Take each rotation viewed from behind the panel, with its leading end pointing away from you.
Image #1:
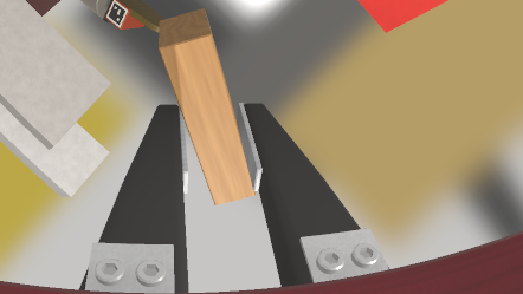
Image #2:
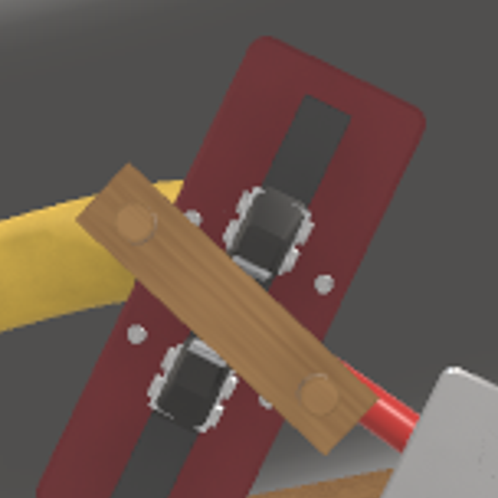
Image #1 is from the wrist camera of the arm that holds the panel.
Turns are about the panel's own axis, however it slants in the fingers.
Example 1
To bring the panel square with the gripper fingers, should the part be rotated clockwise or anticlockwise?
Clockwise

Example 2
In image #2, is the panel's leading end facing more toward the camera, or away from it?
Toward

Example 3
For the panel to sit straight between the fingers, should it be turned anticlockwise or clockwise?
Clockwise
